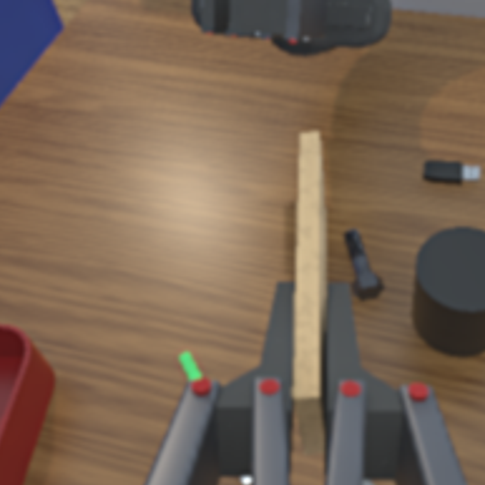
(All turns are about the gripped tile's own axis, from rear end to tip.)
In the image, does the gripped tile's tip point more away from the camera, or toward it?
Away
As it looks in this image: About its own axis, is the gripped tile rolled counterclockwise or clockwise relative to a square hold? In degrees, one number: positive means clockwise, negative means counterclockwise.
-4.9
